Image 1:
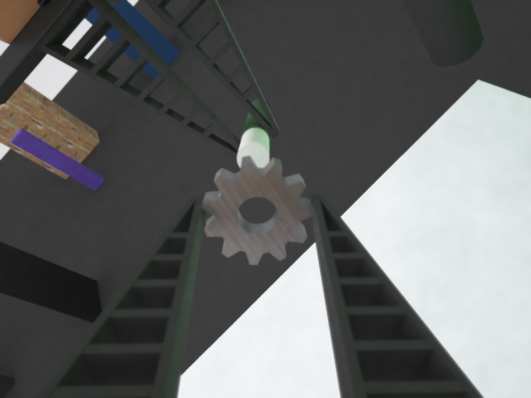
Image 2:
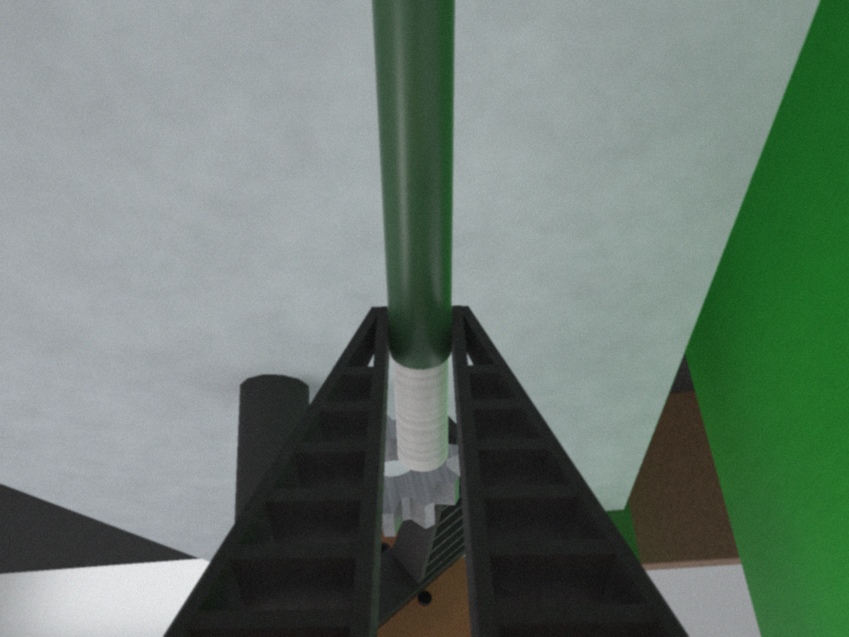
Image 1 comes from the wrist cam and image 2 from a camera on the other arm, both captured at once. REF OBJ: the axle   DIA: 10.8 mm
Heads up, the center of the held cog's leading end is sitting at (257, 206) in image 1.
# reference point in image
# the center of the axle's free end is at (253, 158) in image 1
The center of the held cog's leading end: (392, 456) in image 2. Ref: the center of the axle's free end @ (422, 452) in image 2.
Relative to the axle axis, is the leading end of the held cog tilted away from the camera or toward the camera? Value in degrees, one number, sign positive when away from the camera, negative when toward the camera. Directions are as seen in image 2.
-1

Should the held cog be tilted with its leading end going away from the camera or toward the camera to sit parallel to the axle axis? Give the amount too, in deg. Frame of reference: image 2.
away, 1°

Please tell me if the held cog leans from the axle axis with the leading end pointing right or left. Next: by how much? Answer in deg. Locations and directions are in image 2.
left, 1°

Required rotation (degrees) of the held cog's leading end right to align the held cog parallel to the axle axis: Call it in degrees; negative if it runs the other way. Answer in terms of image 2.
1

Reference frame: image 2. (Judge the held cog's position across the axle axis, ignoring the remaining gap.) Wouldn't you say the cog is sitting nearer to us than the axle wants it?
No

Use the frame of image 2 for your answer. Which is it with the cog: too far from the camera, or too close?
Too far from the camera, 10.6 mm.

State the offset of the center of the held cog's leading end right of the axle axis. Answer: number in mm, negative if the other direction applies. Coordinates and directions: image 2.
-6.8
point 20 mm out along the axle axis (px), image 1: (250, 176)
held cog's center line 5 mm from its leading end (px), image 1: (257, 212)
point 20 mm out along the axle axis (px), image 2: (424, 515)
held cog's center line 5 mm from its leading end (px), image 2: (393, 471)
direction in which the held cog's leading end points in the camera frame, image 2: [-0.03, -0.82, -0.57]
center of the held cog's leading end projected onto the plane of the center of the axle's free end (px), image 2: (390, 420)
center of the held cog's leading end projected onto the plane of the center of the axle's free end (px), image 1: (258, 194)
